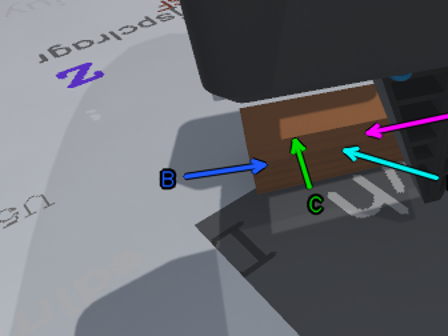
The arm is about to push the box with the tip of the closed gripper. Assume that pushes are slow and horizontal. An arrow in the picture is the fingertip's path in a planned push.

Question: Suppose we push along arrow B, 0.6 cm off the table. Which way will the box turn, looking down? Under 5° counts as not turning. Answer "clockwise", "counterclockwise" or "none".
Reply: none
